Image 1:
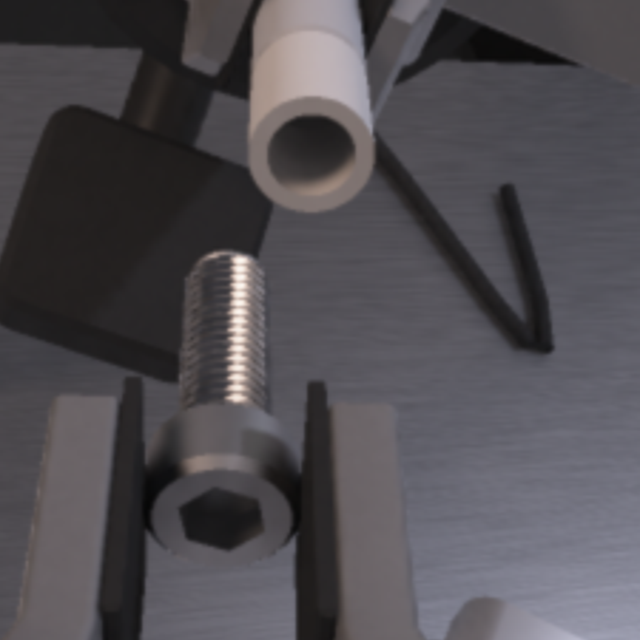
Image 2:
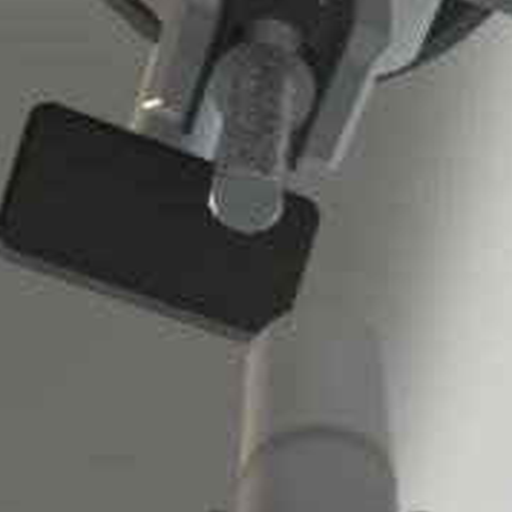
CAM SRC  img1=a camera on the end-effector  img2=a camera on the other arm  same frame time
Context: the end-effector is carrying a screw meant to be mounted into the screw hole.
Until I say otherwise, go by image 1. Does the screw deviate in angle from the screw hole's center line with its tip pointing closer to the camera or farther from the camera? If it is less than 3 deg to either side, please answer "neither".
closer
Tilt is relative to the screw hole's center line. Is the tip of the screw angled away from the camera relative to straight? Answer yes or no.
no
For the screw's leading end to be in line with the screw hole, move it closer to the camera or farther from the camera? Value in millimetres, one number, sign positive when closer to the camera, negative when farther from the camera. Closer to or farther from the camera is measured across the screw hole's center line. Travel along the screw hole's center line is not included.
-0.6
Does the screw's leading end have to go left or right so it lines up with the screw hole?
right
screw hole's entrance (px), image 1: (311, 155)
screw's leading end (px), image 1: (228, 283)
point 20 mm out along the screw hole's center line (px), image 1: (315, 281)
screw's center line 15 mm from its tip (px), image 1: (224, 426)
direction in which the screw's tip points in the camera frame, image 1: [0.00, -0.68, 0.73]
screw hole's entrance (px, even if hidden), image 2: (318, 368)
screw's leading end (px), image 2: (246, 202)
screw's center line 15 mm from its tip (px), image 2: (259, 108)
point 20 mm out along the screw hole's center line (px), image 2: (318, 230)
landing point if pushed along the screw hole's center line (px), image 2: (235, 348)
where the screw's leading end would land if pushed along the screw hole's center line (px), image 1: (235, 148)
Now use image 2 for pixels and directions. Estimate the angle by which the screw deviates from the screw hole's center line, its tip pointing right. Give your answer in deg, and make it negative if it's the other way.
-3
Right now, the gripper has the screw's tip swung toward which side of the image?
Left
